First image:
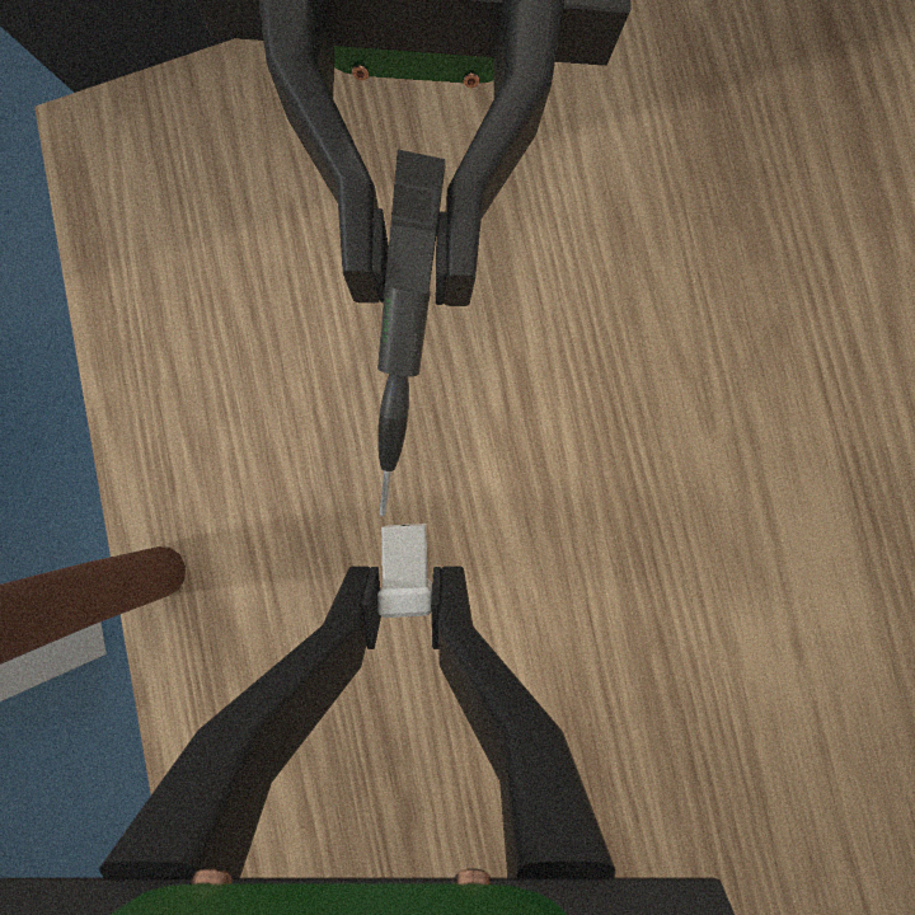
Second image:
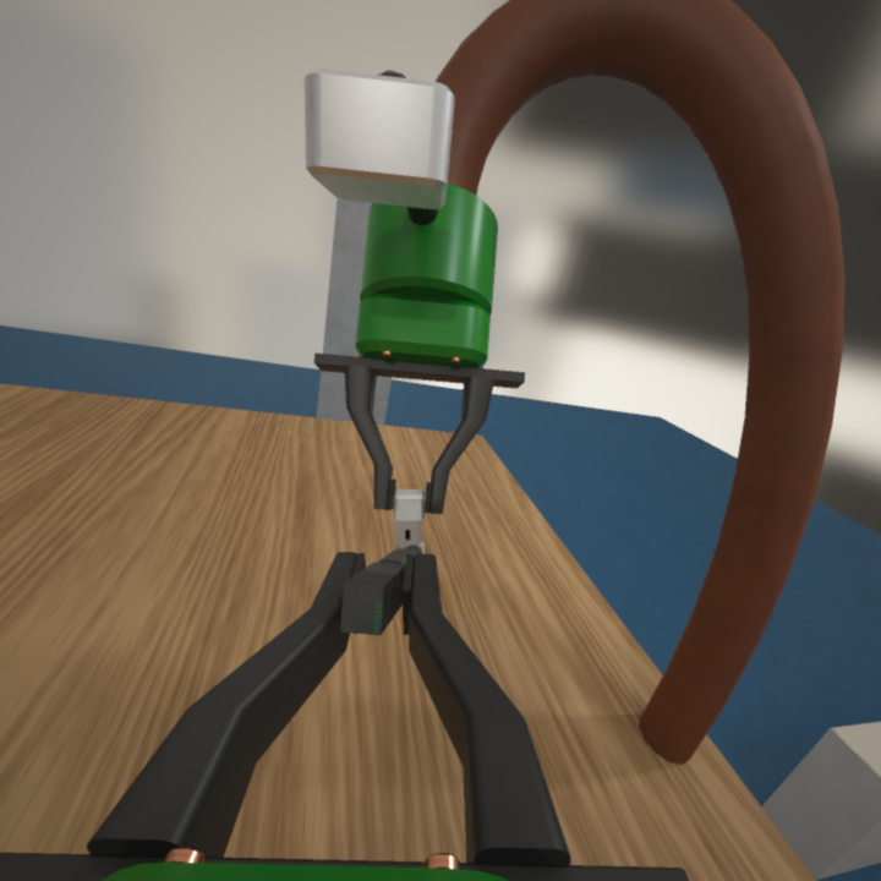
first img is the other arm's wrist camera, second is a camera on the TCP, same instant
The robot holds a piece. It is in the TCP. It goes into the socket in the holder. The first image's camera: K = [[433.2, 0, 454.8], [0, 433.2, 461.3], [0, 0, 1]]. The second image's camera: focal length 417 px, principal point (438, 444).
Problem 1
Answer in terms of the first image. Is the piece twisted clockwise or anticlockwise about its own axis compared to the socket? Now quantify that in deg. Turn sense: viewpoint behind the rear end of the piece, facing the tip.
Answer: Hard to tell from this view: somewhere between 9 degrees clockwise and 19 degrees anticlockwise. A closer look or another angle would help.

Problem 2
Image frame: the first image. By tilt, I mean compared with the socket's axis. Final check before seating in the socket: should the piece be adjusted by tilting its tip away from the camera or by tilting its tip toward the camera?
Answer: It should be adjusted by tilting its tip 33° toward the camera.

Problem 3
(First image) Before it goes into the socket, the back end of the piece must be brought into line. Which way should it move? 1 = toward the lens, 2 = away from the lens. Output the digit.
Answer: 2

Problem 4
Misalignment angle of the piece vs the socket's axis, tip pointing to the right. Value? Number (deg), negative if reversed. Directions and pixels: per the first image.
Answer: -7

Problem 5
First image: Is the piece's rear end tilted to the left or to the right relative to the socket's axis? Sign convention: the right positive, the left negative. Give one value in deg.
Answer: 7

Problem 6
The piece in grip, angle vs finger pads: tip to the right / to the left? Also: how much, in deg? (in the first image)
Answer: left, 7 degrees

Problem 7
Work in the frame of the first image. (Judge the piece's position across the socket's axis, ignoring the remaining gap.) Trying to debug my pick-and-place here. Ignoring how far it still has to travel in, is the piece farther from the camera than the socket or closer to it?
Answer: Farther

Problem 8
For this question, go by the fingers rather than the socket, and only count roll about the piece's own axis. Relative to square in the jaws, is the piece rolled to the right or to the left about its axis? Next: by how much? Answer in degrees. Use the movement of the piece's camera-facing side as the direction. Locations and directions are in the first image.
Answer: Can't tell exactly from this view: somewhere between 13 degrees left and 16 degrees right. I'd look again from closer, or from another side.
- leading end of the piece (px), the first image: (383, 512)
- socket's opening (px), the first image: (405, 525)
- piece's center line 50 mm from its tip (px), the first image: (400, 359)
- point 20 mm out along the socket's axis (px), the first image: (403, 462)
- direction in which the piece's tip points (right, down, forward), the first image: [-0.16, 0.89, 0.42]
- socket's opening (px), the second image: (407, 534)
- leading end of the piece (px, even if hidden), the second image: (422, 548)
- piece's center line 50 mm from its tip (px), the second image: (400, 570)
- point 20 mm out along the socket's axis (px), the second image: (406, 564)
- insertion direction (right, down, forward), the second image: [-0.03, -0.46, 0.89]
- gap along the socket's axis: 4.2 mm
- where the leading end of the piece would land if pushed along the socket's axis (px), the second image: (422, 542)
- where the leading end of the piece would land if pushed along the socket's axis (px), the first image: (383, 525)
